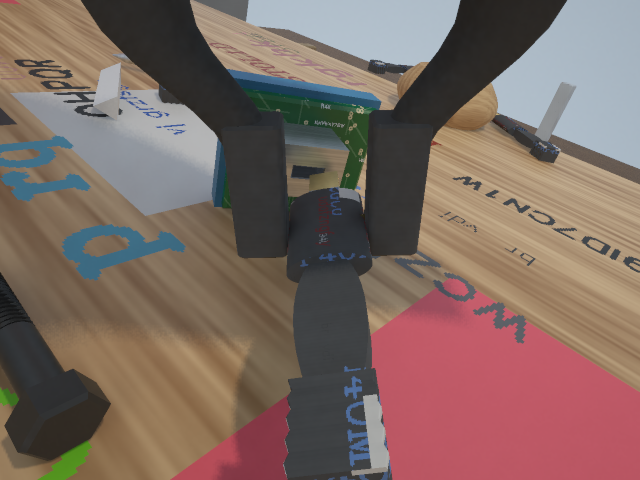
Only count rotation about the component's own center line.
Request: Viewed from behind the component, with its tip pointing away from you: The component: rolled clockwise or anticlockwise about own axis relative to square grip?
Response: anticlockwise
